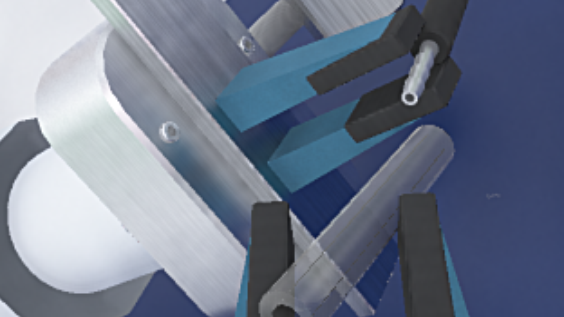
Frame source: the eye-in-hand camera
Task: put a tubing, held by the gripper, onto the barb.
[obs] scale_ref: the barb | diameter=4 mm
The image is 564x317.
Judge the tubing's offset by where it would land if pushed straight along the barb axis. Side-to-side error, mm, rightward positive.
7.1 mm
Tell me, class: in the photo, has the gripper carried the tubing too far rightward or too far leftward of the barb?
It has carried it too far rightward.
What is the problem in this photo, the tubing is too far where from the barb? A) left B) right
B
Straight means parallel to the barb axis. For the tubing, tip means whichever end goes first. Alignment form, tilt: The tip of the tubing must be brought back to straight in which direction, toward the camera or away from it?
The tip must be brought back 4° toward the camera.
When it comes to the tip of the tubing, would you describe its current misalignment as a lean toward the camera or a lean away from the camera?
Away
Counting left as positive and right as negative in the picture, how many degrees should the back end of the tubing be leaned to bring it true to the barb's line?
-12°
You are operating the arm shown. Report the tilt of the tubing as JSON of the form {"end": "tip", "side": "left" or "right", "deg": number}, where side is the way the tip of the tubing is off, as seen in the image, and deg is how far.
{"end": "tip", "side": "right", "deg": 12}
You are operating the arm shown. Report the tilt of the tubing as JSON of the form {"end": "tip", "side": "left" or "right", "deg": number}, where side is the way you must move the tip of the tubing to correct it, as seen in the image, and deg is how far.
{"end": "tip", "side": "left", "deg": 12}
